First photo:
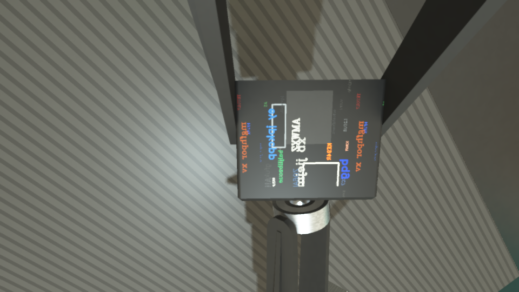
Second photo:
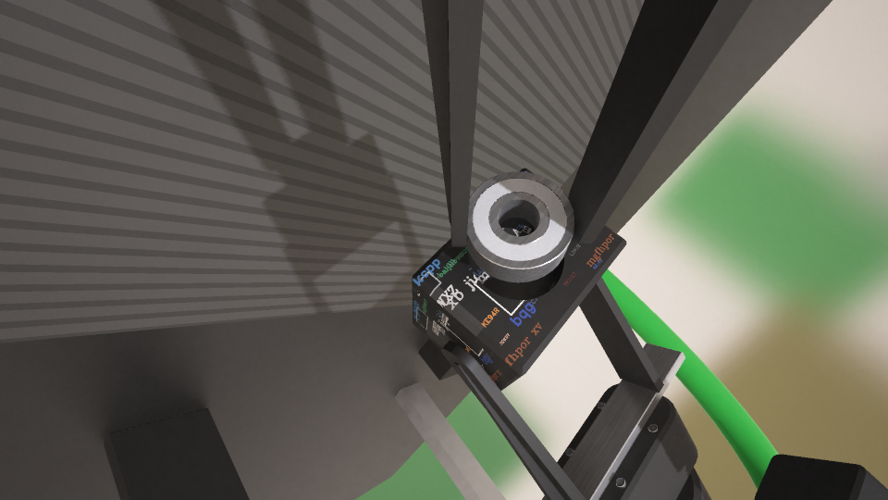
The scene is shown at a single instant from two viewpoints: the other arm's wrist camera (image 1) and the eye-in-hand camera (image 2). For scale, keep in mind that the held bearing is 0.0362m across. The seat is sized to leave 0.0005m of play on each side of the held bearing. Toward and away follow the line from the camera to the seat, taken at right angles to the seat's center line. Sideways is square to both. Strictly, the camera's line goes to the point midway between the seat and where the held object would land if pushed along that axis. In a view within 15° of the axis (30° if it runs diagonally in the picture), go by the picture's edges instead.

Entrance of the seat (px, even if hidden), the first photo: (300, 182)
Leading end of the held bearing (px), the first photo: (299, 199)
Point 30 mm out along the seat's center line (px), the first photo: (299, 227)
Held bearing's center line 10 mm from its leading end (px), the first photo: (301, 213)
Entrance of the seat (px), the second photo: (516, 253)
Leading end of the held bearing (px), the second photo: (516, 234)
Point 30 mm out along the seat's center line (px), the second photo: (536, 213)
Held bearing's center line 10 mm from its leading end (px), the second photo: (518, 221)
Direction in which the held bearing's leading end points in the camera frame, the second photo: [0.09, 0.40, 0.91]
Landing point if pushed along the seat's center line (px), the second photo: (509, 249)
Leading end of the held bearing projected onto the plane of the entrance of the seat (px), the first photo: (300, 181)
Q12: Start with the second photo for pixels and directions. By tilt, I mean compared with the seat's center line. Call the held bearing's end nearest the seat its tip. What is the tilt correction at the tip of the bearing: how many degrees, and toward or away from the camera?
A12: 6° toward the camera
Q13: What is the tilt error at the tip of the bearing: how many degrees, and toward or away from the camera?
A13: 6° away from the camera
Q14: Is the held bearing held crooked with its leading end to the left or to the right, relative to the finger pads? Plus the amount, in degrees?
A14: 4° right
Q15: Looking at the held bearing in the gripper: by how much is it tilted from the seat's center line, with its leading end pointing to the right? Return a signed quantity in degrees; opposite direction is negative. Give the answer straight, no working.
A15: 7
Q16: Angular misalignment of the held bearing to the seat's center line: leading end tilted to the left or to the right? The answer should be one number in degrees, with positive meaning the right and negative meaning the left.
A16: 7
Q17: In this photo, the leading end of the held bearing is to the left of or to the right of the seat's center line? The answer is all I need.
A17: Left
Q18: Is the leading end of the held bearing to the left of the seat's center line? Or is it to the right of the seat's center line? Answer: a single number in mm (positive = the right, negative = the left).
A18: -3.1
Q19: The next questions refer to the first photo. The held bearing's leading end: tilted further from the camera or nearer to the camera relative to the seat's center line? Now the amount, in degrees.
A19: 6° nearer
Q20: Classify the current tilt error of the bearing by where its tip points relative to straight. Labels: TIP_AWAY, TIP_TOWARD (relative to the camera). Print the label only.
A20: TIP_TOWARD
